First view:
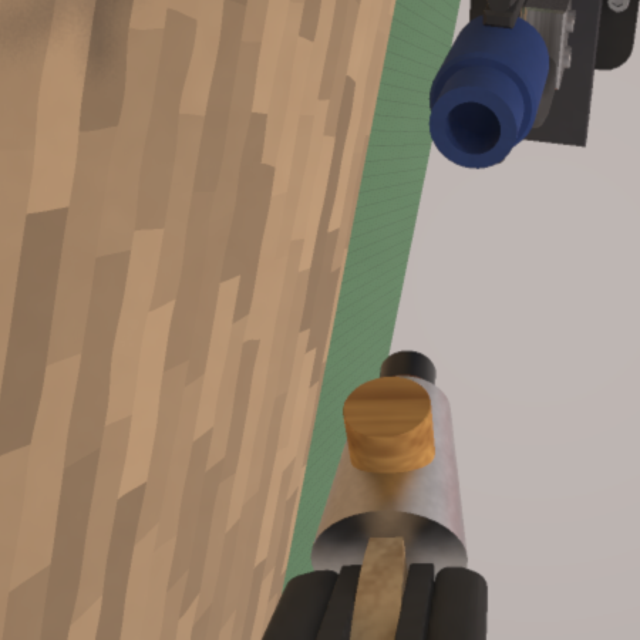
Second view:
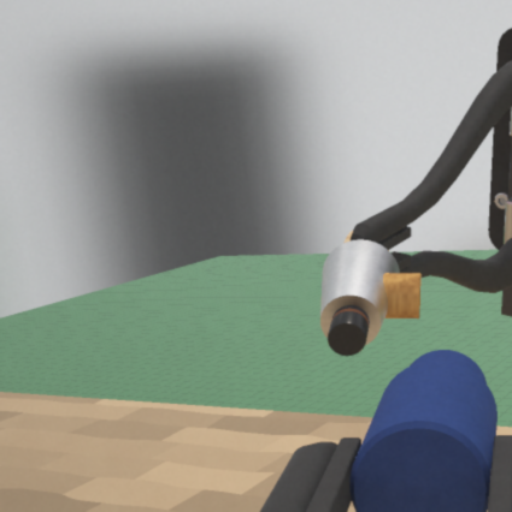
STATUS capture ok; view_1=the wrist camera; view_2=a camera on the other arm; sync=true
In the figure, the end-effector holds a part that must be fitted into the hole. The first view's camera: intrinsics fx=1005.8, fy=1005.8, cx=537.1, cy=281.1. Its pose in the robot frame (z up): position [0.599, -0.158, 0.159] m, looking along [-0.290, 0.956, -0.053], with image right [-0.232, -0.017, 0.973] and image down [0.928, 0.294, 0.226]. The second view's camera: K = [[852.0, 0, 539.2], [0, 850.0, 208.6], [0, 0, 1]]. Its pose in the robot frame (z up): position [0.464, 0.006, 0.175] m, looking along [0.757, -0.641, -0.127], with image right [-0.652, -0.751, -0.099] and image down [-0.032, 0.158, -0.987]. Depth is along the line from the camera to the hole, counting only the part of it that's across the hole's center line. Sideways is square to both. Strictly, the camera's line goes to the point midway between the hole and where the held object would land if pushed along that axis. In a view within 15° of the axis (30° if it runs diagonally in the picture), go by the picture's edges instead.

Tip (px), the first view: (408, 369)
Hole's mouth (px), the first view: (472, 128)
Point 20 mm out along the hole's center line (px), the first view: (440, 206)
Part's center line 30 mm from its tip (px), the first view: (384, 615)
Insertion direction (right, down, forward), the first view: [0.11, -0.53, 0.84]
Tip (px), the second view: (346, 339)
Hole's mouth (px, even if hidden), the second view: (444, 390)
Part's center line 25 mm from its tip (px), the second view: (361, 274)
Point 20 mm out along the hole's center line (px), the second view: (457, 336)
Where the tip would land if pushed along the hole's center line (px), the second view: (303, 408)
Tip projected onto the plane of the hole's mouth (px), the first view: (451, 251)
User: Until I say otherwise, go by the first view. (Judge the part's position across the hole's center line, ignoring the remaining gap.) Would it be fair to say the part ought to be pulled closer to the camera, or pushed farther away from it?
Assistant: pulled
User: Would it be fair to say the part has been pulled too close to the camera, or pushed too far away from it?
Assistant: pushed
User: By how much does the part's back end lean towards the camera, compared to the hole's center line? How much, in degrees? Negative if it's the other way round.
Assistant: -3
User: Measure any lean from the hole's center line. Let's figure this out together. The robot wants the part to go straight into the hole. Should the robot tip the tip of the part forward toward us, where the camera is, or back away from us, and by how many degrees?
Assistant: Back away from us, 3 degrees.
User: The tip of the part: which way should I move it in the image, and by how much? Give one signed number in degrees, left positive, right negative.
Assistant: -10°
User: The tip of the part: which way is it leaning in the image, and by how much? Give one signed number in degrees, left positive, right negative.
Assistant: 10°
